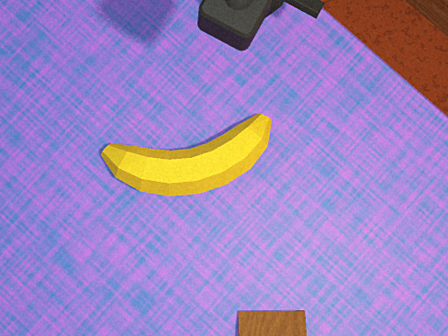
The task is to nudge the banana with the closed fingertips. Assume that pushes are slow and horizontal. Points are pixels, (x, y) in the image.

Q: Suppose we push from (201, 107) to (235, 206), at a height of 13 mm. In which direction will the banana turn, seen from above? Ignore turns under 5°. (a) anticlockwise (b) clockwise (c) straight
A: b
